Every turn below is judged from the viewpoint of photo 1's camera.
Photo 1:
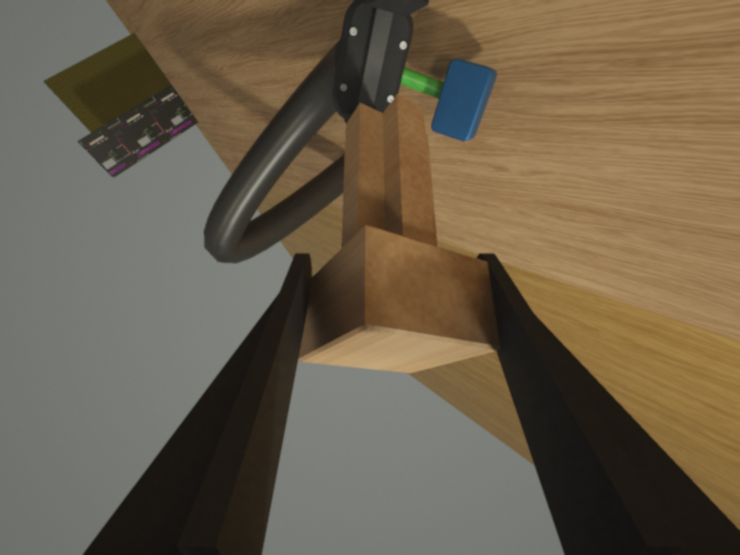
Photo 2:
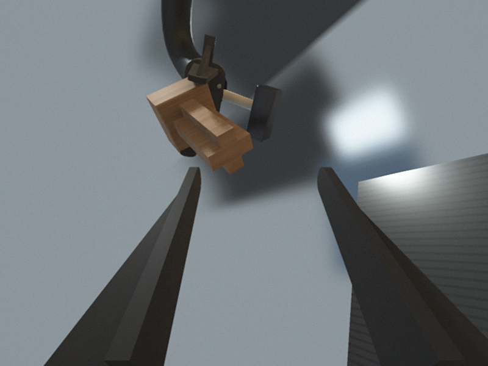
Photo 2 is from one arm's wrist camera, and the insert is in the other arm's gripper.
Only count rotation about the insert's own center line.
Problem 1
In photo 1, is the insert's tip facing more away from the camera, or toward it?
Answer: Away

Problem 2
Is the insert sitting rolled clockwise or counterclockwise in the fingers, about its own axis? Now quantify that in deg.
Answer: 30 degrees clockwise

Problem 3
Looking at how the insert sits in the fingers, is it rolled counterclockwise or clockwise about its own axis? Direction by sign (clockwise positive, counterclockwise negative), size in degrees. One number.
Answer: 30
